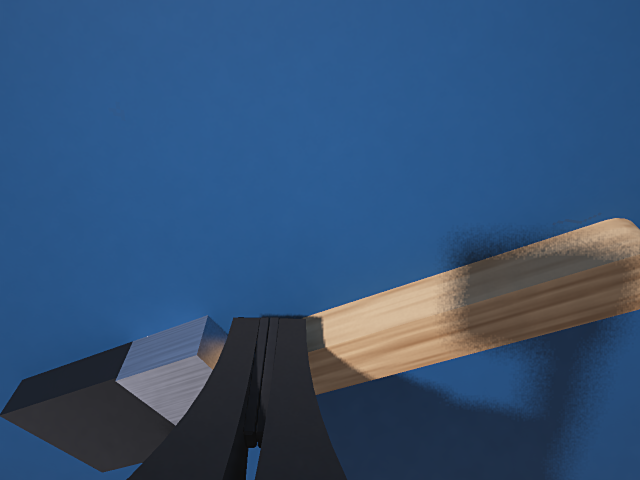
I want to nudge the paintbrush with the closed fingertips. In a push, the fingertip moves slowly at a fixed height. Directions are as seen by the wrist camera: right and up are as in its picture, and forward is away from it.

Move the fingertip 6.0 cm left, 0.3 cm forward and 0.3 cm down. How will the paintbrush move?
It slides along with almost no turn.
